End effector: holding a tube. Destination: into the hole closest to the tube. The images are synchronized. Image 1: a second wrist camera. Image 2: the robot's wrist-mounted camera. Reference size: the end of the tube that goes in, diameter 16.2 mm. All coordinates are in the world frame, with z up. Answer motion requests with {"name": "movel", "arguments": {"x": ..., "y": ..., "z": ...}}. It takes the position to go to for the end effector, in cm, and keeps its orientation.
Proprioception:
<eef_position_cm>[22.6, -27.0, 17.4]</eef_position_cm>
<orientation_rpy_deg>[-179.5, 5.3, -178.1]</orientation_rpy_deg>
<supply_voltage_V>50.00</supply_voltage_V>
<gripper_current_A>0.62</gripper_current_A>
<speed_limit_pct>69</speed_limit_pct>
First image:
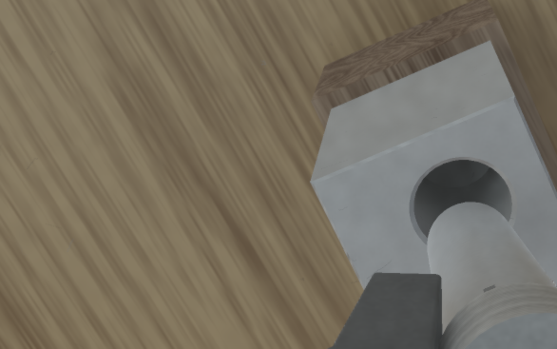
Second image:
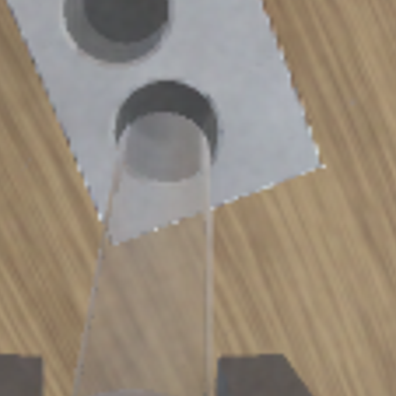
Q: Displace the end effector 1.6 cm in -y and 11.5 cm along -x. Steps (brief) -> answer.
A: Now at [22.6, -27.0, 17.4]
Move by [-11.5, -1.6, 0.0]
x: 22.6 - 11.5 = 11.1
y: -27.0 - 1.6 = -28.6
z: 17.4 + 0.0 = 17.4
Answer: {"name": "movel", "arguments": {"x": 11.1, "y": -28.6, "z": 17.4}}
